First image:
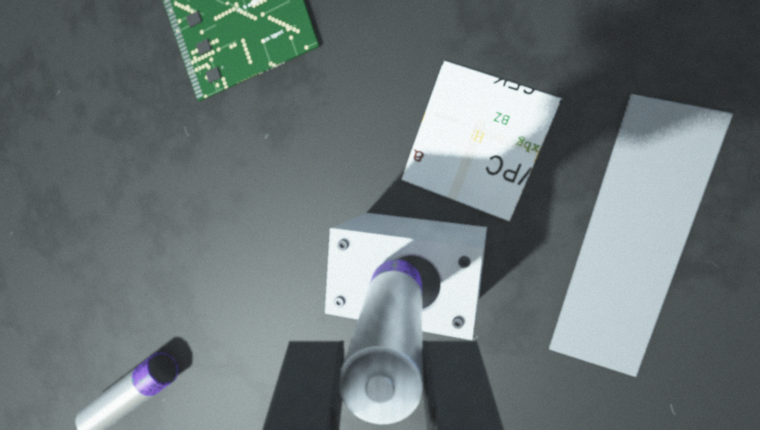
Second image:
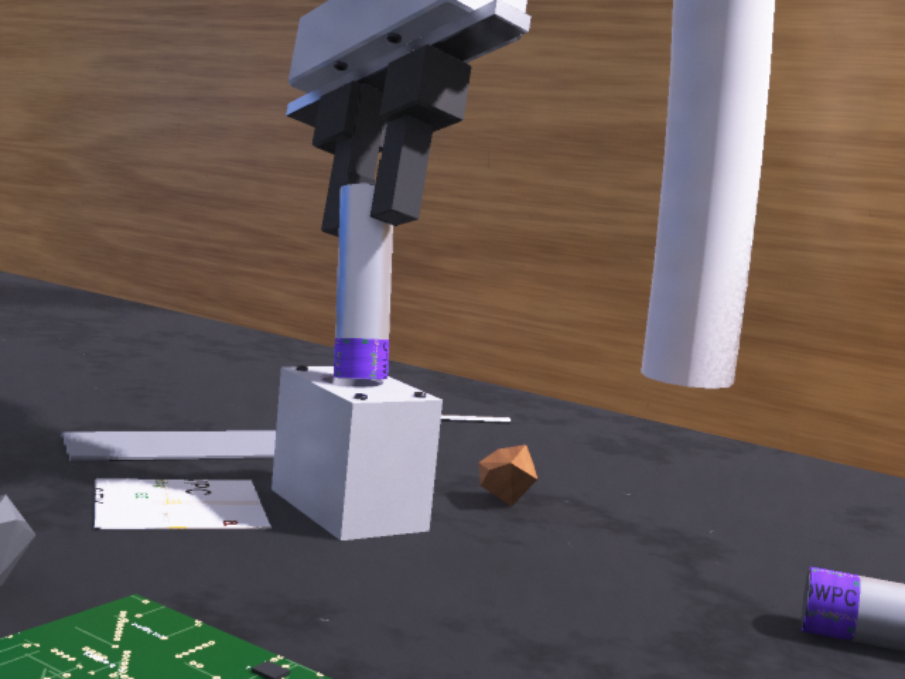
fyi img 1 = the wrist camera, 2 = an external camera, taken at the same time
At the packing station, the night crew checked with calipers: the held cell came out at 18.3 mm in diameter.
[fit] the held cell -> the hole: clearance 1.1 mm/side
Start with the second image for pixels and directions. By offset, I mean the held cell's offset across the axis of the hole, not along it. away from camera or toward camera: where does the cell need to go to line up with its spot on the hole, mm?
away from camera, 4.7 mm
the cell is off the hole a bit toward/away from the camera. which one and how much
toward, 4.7 mm
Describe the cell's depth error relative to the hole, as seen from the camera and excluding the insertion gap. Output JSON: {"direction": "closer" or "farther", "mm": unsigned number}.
{"direction": "closer", "mm": 4.7}
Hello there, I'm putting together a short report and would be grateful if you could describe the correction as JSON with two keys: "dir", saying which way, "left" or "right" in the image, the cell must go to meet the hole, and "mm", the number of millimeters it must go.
{"dir": "left", "mm": 3.0}
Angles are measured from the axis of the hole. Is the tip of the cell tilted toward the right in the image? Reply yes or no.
yes
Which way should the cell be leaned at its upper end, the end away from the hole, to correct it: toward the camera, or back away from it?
Toward the camera
